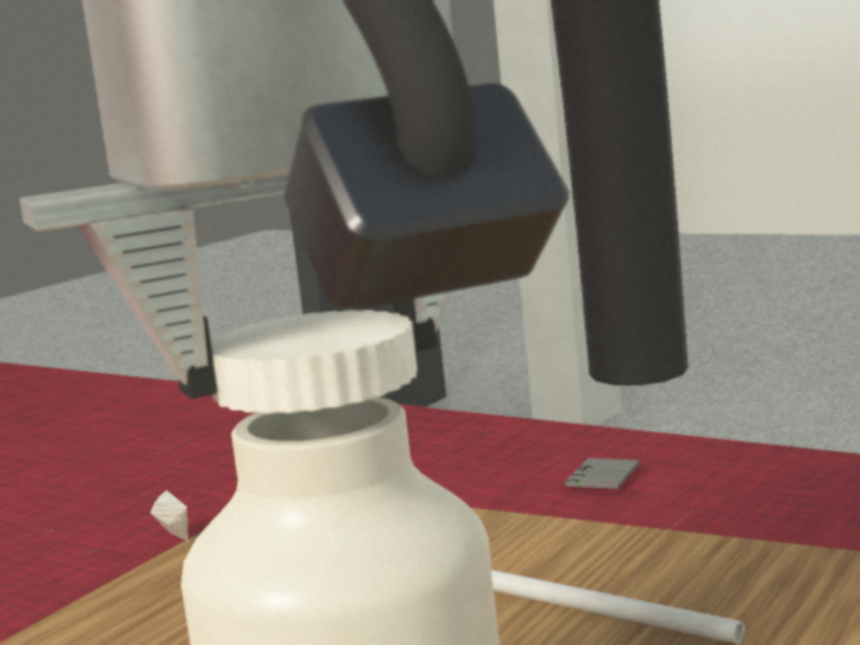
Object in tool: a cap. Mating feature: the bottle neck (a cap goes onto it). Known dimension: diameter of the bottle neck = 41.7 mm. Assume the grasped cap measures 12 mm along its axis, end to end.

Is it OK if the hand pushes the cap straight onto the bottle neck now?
Yes. It's lined up and straight, so push it straight on.

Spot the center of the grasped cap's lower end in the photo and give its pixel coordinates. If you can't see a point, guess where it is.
(315, 382)

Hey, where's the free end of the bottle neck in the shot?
(318, 419)

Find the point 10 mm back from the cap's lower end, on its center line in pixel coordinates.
(310, 341)

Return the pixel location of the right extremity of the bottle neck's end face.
(400, 408)

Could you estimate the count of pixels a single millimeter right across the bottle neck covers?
4.2

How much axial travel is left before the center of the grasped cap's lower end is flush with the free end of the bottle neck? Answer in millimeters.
9 mm

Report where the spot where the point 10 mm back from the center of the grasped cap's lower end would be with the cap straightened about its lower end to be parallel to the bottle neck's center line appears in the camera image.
(310, 341)

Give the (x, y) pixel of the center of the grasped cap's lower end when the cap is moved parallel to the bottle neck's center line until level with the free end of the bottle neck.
(320, 419)
